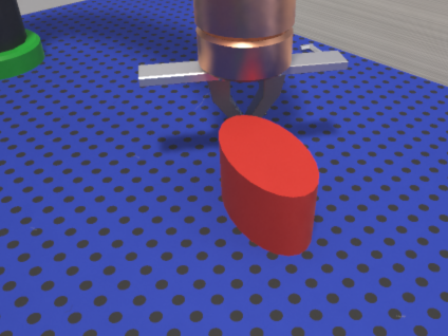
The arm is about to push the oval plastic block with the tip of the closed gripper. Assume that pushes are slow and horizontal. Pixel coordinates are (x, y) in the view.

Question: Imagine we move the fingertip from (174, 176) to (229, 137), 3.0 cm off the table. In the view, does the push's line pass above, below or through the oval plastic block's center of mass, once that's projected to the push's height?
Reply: Above it

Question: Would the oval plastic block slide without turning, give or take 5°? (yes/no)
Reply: no
